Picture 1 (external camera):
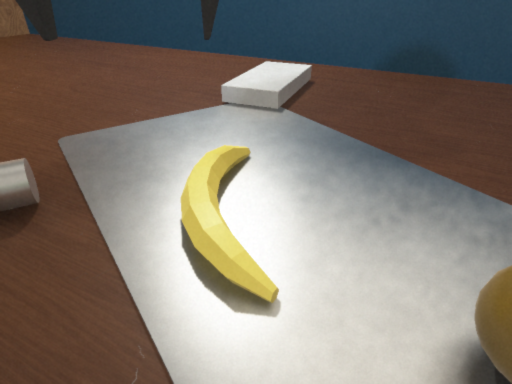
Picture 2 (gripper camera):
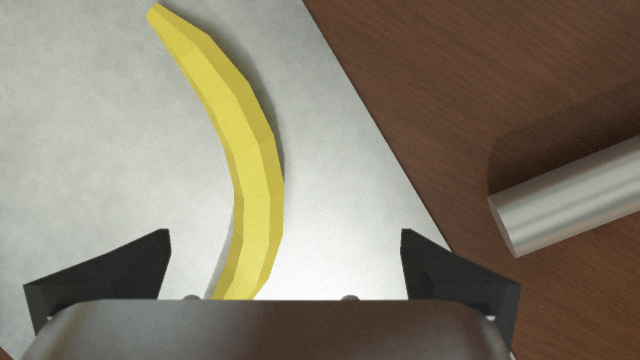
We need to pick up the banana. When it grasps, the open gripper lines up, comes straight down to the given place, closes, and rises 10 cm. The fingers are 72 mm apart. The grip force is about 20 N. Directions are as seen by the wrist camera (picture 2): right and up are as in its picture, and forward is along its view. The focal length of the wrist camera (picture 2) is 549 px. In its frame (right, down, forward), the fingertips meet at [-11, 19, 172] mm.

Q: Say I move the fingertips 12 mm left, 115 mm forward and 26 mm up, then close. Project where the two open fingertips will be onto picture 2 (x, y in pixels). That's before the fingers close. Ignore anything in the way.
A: [206, 166] and [344, 166]

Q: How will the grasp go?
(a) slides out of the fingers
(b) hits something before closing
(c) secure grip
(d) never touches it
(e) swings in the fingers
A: c

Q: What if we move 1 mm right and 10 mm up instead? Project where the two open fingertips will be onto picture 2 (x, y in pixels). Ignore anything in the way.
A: [173, 206] and [403, 206]

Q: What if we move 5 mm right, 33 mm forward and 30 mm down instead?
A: [208, 311] and [401, 311]
